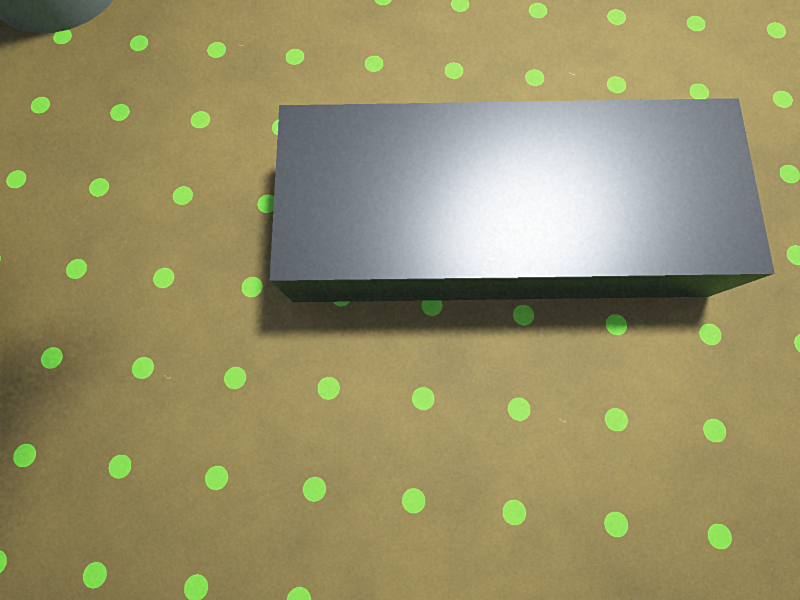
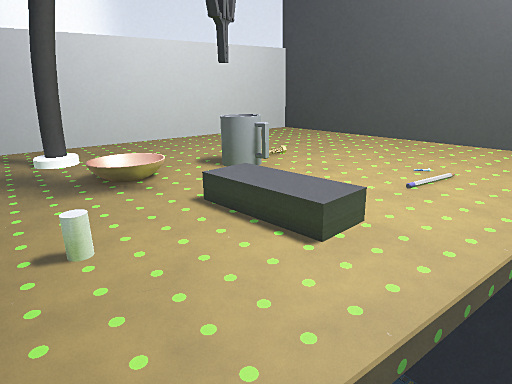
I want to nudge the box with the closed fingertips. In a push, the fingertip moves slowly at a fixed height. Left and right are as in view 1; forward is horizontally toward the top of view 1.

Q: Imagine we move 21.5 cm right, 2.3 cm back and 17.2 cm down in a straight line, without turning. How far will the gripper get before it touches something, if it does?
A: About 24.3 cm
